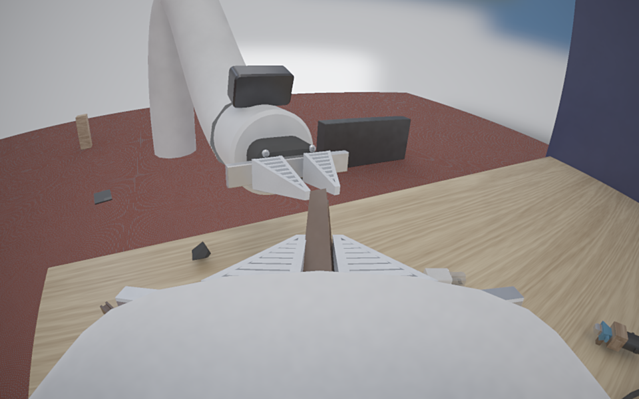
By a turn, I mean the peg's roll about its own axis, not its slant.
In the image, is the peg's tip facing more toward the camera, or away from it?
Away

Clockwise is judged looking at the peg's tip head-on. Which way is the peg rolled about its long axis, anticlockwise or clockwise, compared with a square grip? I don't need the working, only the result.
Clockwise
